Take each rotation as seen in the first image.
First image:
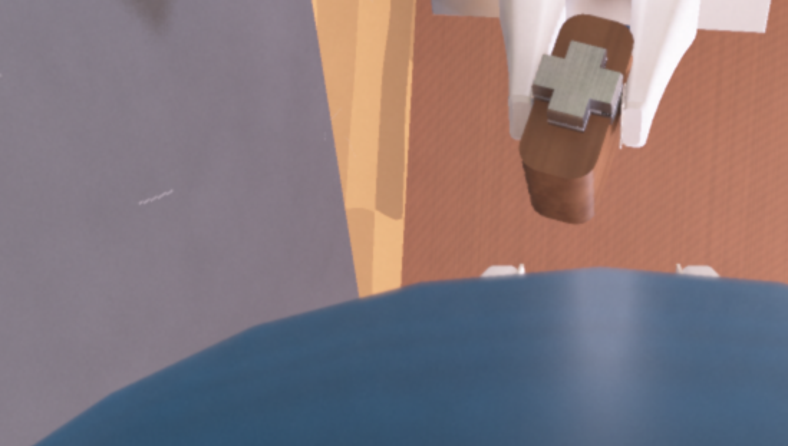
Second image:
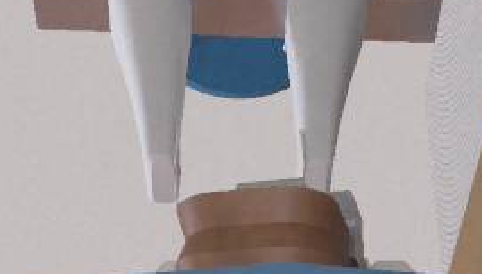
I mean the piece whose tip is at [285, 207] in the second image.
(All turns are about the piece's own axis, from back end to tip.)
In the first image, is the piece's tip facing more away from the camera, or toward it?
toward

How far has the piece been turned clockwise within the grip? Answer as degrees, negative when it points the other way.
12

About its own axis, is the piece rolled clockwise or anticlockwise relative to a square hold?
clockwise
